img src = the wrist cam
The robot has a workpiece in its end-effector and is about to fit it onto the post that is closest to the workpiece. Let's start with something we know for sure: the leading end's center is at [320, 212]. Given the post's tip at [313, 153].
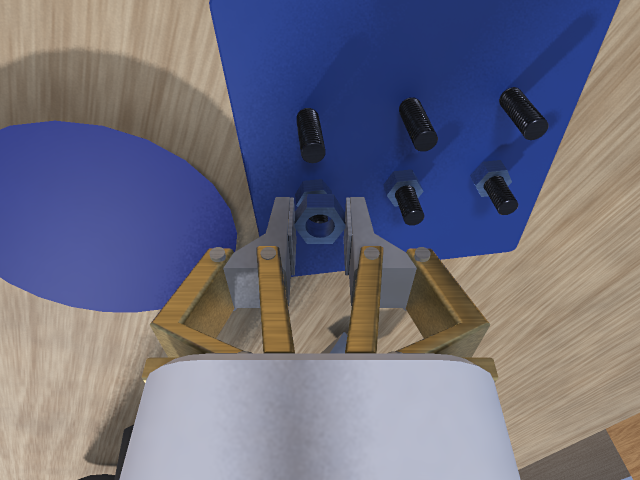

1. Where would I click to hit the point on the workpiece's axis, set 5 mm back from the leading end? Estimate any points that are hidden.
[320, 220]

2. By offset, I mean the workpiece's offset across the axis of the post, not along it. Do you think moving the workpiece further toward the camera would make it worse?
No

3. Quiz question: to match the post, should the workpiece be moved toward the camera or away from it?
Toward it

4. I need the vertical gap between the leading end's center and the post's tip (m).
0.0253 m

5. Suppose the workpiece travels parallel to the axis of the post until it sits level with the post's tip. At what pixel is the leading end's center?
[313, 169]

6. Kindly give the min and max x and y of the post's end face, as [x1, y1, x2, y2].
[301, 143, 325, 163]

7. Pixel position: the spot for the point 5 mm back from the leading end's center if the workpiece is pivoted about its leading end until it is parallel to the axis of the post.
[321, 221]

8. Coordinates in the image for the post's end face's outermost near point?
[311, 143]

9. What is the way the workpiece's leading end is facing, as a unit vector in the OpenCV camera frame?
[0.00, -0.63, 0.77]

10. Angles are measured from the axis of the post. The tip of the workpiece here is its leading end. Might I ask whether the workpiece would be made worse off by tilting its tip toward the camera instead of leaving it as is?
No

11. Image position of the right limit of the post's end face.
[325, 151]

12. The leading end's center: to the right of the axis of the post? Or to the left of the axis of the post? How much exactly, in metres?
left, 0.0011 m

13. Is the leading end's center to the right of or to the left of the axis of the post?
left

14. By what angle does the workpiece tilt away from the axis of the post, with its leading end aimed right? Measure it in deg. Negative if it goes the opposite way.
5

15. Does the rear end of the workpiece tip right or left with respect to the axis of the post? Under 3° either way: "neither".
left
